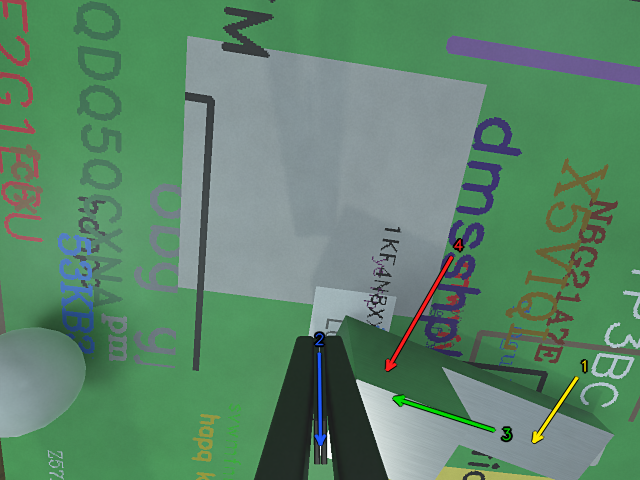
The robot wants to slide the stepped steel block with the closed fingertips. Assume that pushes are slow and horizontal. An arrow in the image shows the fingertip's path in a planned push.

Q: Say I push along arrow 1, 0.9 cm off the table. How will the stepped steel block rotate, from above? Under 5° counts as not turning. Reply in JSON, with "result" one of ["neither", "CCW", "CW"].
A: {"result": "CW"}
